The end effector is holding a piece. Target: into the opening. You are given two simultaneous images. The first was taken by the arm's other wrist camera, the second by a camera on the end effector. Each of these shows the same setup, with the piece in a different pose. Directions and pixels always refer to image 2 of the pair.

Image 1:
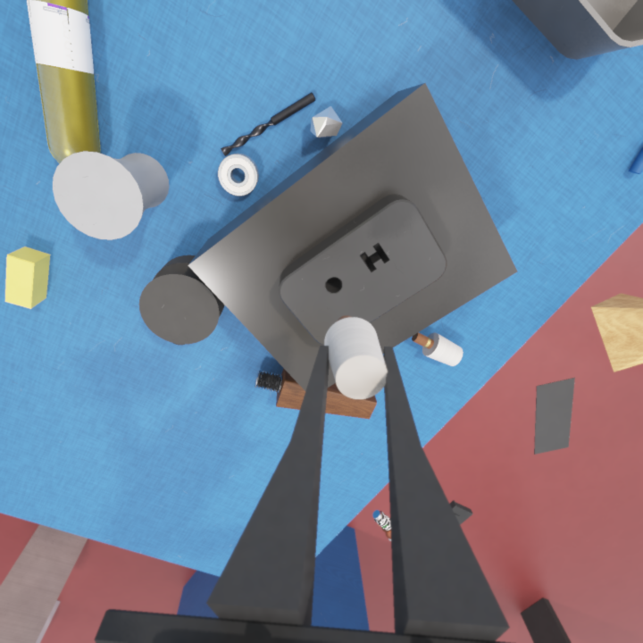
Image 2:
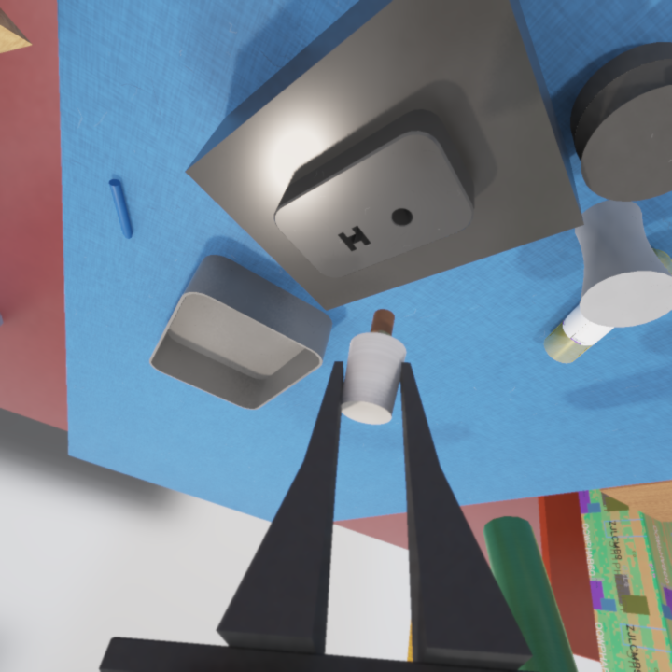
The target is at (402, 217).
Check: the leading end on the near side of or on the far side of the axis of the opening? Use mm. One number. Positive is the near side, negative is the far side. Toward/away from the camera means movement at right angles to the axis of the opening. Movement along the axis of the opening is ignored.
-4

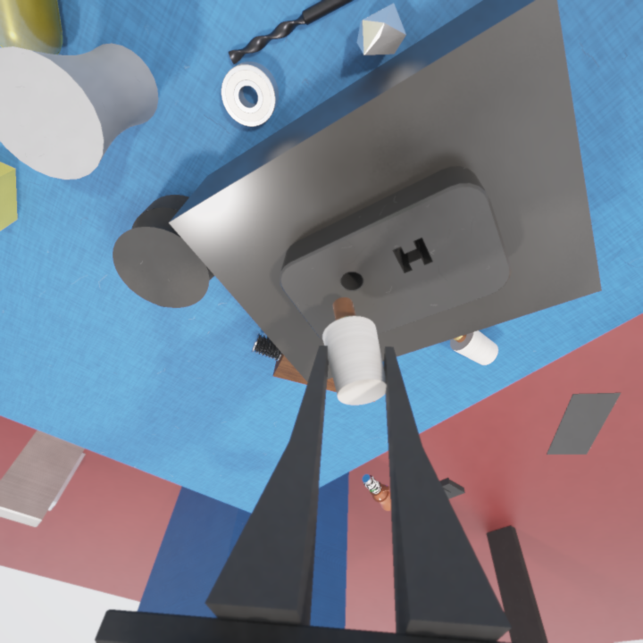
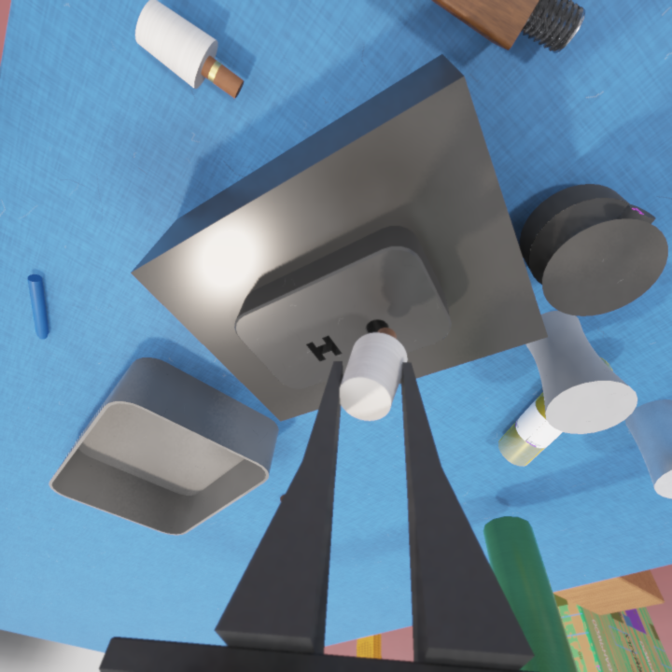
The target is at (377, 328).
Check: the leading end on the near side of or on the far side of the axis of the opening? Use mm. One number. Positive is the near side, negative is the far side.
+4
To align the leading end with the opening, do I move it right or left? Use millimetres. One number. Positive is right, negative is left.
-4

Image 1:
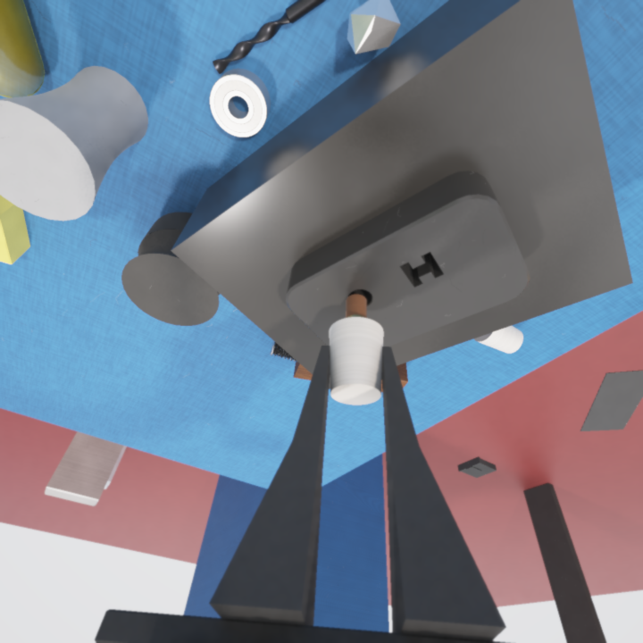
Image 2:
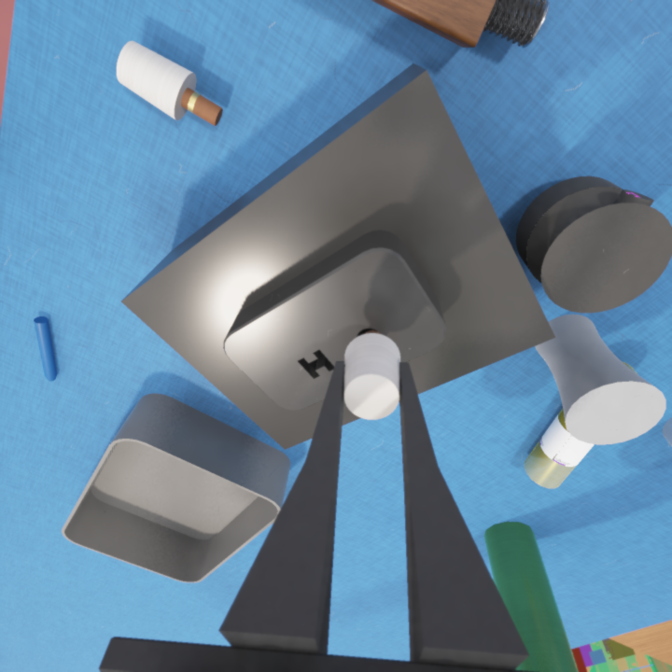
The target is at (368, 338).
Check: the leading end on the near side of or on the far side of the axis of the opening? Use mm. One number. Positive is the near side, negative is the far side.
0
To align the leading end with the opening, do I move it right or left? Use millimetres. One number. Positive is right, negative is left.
-2

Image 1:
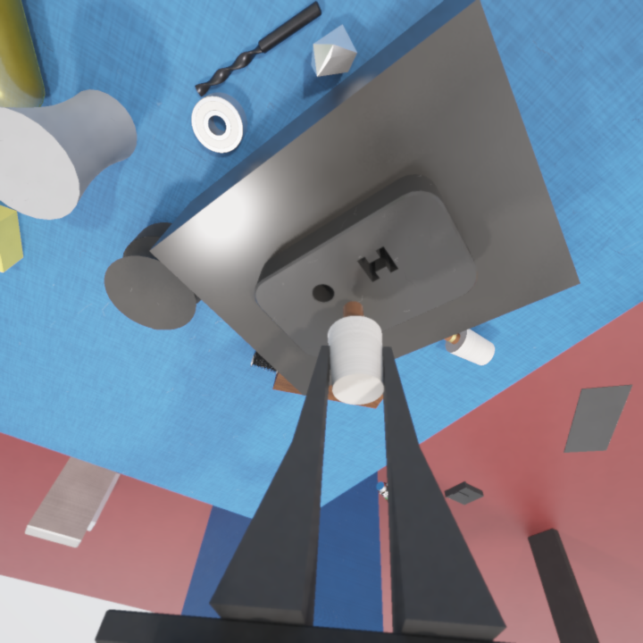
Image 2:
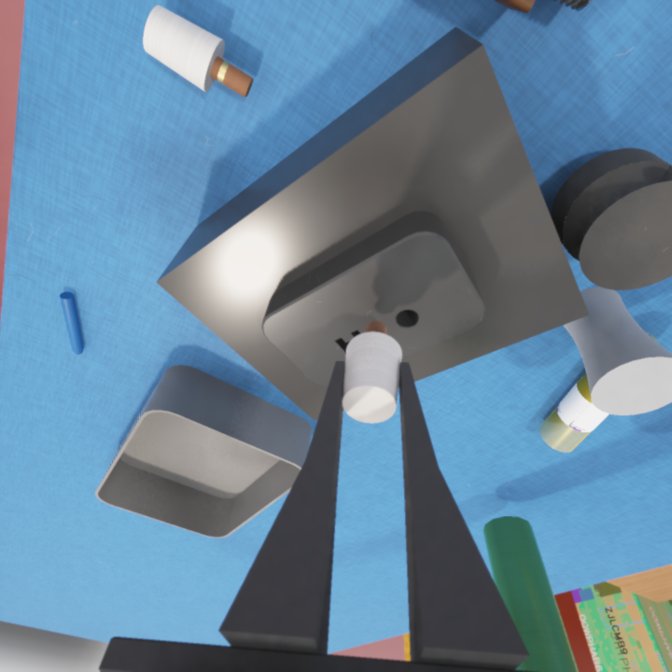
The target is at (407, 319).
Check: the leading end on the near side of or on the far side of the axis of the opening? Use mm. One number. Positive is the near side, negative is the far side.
+2
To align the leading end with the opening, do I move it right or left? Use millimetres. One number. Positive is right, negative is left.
+13

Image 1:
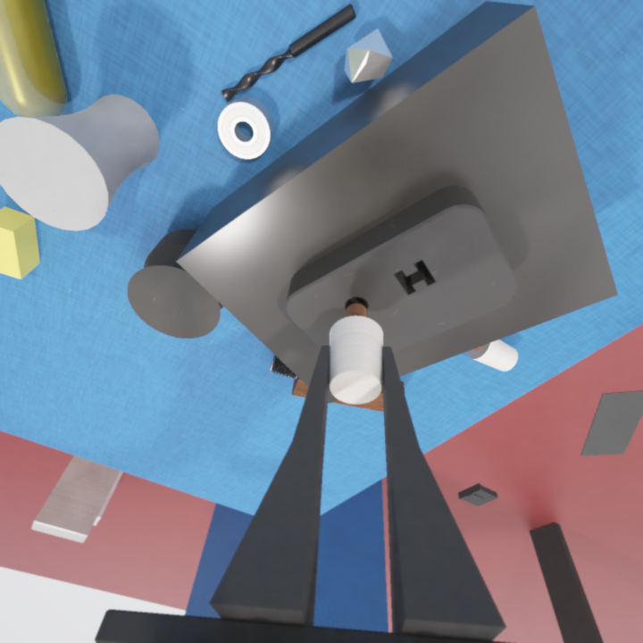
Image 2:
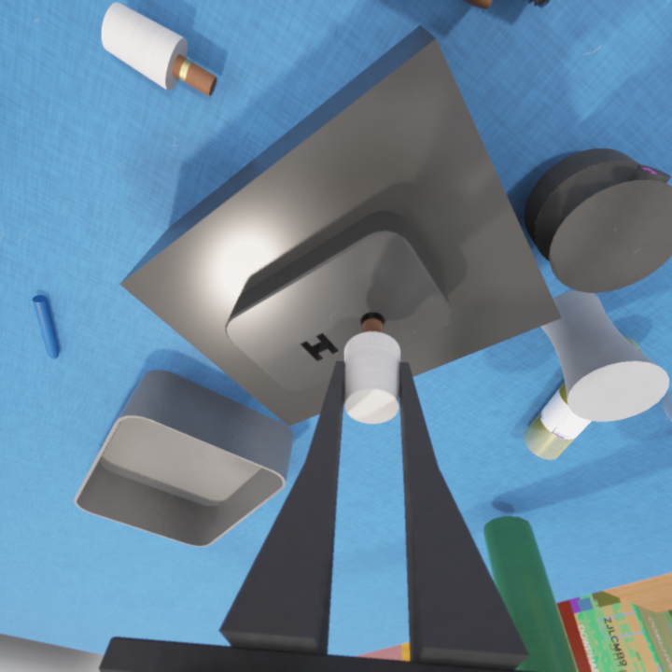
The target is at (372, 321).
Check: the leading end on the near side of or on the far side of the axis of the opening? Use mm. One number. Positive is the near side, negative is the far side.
0
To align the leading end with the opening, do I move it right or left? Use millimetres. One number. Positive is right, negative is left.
0
